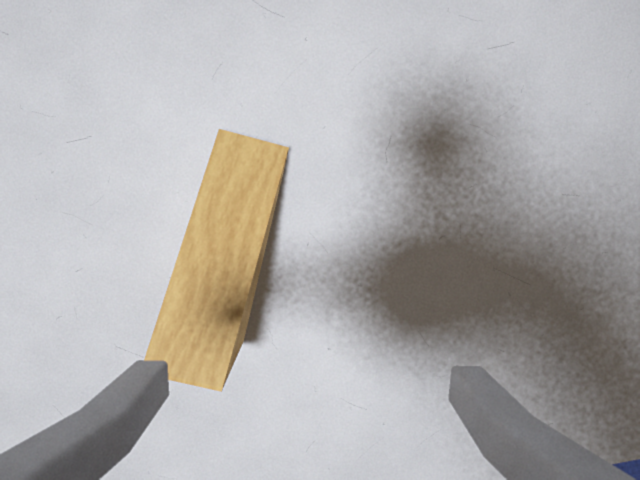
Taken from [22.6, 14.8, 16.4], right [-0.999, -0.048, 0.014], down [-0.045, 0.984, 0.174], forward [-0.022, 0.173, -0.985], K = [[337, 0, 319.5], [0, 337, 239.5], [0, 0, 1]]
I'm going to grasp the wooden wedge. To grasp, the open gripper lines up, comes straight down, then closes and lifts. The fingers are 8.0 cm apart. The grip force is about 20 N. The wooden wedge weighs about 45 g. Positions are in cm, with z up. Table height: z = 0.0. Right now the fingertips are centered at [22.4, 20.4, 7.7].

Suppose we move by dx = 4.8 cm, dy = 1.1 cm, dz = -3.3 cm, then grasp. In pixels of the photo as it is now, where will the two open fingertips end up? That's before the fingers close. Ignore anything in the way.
[79, 351] and [289, 354]

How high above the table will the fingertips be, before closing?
4.3 cm

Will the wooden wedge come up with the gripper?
No

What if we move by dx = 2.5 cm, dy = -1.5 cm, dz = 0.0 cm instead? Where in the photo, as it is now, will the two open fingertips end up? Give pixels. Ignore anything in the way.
[73, 325] and [365, 331]

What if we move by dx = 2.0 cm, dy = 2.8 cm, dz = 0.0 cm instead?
[104, 464] and [374, 467]

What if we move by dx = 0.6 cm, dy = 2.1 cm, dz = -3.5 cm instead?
[194, 375] and [395, 378]

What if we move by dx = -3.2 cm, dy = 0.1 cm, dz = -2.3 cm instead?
[288, 346] and [513, 350]

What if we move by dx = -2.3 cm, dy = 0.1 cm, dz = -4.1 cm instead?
[269, 325] and [465, 329]

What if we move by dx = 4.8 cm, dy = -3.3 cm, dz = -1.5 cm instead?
[26, 247] and [288, 253]

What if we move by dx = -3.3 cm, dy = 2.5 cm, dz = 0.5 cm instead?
[280, 476] and [561, 479]
